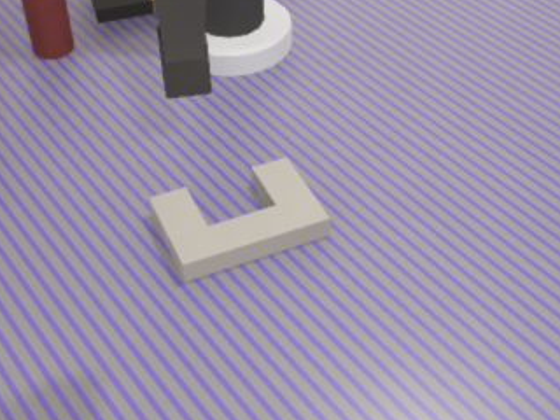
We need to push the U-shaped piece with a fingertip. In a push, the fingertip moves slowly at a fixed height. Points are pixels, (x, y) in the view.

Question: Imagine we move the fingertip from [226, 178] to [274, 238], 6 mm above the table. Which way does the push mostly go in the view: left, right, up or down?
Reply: down

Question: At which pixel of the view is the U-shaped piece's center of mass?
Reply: [241, 221]

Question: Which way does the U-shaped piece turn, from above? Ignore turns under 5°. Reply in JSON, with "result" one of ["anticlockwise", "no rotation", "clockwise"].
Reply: {"result": "clockwise"}
